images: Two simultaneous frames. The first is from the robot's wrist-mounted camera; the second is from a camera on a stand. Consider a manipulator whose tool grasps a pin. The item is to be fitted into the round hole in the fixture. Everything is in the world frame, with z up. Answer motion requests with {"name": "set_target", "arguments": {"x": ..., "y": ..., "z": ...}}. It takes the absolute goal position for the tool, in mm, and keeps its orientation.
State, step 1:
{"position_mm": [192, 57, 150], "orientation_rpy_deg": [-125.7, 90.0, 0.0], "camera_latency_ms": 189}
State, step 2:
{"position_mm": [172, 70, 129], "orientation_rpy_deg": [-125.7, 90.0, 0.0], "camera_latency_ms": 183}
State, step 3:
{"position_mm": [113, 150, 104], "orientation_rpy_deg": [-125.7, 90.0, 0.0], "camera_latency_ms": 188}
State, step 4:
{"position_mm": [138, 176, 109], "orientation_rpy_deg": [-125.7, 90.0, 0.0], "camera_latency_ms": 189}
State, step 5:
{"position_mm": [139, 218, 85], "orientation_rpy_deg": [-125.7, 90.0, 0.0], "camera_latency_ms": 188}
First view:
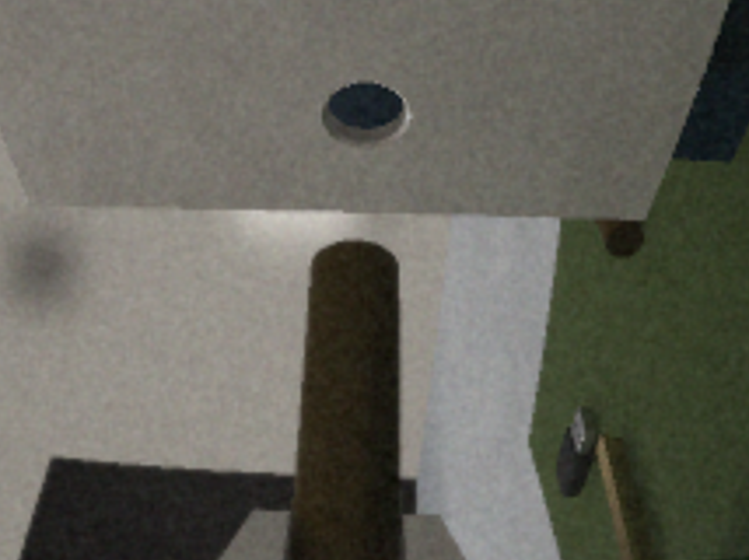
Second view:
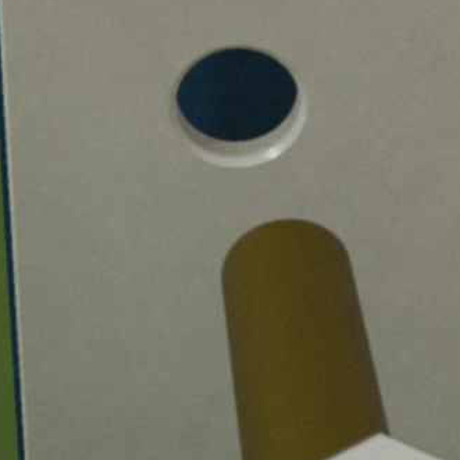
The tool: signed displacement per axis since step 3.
[26, 68, -19]
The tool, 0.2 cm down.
{"name": "set_target", "arguments": {"x": 139, "y": 218, "z": 83}}
